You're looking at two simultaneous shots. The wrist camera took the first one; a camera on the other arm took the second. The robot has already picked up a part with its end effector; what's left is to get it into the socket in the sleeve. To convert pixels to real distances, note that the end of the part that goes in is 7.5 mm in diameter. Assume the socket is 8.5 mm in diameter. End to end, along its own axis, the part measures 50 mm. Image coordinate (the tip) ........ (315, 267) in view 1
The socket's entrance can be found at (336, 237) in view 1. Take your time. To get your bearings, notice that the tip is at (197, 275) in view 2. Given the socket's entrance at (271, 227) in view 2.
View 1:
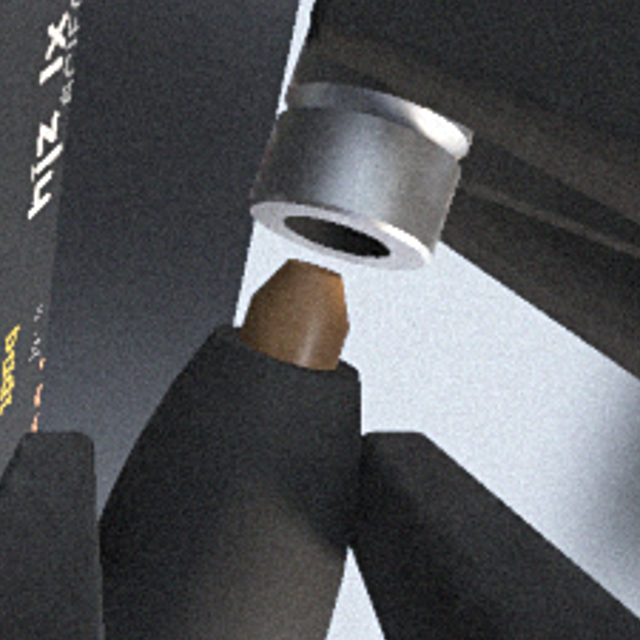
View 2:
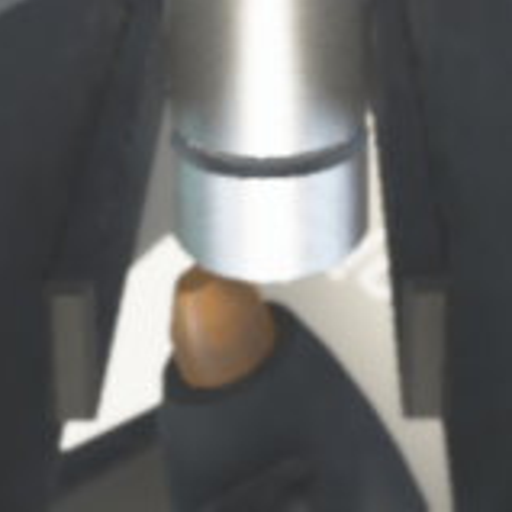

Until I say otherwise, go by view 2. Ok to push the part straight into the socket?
Not yet. Swing the part's rear end 20 degrees left, pivoting on its tip. Shift the part 0.55 cm right and 0.08 cm toward the camera. Then guide it straight in.

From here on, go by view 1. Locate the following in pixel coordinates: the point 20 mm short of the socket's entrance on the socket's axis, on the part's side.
(251, 486)

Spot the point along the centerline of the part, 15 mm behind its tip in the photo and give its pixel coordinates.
(250, 458)

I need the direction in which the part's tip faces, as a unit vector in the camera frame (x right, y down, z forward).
[0.28, -0.93, -0.24]

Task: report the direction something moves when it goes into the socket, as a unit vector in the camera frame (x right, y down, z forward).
[0.33, -0.94, 0.09]

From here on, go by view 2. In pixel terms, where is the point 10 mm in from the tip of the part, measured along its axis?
(245, 390)

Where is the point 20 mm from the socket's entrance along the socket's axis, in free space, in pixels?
(275, 475)

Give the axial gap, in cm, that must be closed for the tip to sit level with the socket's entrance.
0.39 cm

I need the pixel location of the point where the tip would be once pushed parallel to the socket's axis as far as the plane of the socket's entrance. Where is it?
(196, 225)

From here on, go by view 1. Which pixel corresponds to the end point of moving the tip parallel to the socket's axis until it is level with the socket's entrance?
(332, 216)

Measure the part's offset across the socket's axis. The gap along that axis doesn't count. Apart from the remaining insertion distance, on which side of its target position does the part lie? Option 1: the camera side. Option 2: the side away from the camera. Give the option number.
1

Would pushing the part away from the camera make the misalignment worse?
No
